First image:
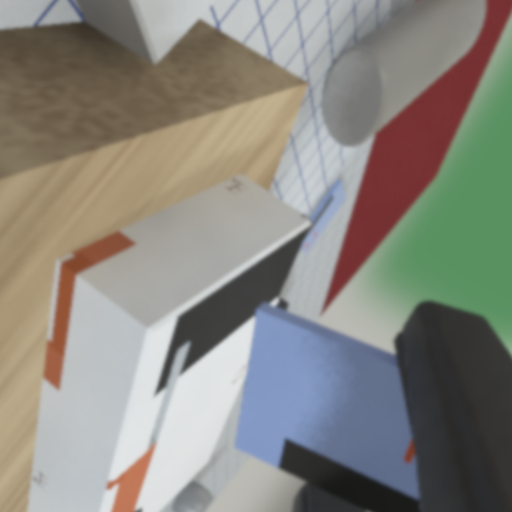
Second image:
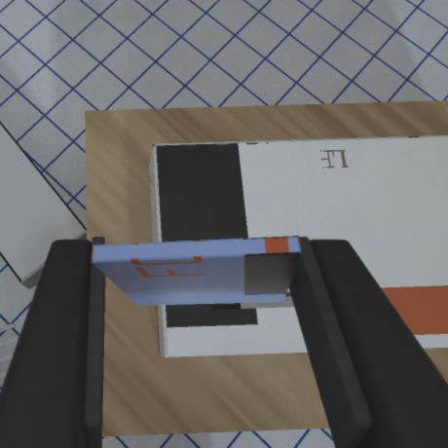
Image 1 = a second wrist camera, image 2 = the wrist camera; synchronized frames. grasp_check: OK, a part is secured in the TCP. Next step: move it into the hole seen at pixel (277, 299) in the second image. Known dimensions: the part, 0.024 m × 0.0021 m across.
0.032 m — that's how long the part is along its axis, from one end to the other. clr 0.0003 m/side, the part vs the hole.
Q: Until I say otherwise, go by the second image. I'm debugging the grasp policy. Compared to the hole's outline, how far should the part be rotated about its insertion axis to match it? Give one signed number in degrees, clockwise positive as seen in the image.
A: -2°
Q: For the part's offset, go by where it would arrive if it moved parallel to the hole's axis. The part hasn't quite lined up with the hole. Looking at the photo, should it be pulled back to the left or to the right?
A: It should be pulled back to the right.
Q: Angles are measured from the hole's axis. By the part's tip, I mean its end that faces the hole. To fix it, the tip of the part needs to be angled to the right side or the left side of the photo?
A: It needs to be angled to the left side.
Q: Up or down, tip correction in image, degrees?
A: Up 5°
